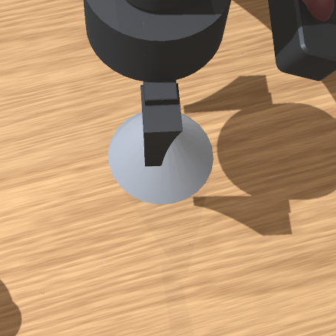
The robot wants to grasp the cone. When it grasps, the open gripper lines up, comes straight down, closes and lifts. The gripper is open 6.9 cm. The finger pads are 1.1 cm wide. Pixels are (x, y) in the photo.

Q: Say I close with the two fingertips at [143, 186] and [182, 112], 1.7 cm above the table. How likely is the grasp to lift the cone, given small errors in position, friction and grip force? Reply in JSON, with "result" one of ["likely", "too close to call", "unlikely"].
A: {"result": "too close to call"}
